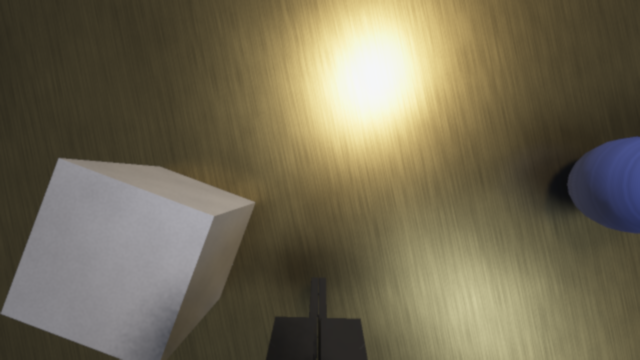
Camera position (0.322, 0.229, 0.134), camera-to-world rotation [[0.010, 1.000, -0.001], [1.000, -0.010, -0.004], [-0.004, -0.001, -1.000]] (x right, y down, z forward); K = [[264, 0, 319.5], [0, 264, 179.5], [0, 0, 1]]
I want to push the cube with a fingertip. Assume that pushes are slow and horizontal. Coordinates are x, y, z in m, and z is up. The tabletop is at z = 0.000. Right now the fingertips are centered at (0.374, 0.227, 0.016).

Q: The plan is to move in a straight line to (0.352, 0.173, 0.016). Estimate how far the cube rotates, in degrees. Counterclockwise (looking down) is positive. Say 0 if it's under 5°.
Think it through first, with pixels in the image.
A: The push goes from (318, 296) to (196, 249).
In the image, it goes mostly left.
The center of mass is at (158, 244). Projected to the push's height, it's at (171, 239).
The push's line passes through the center of mass.
Pushing left, through the center of mass, slides it with almost no turn.
Answer: 0

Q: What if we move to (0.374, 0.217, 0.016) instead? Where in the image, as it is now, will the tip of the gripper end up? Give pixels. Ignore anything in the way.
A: (294, 296)

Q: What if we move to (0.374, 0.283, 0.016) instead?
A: (443, 295)

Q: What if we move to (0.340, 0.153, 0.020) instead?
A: (146, 224)

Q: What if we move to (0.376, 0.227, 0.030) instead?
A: (318, 317)

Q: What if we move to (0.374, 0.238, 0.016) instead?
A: (343, 296)
